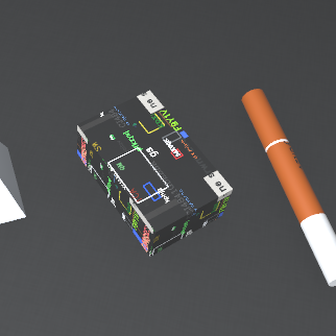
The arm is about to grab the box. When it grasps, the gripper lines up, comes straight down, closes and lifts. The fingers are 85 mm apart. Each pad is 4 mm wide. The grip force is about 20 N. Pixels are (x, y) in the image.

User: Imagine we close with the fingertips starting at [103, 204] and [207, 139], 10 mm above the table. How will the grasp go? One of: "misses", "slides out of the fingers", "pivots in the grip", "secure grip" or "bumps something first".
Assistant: secure grip
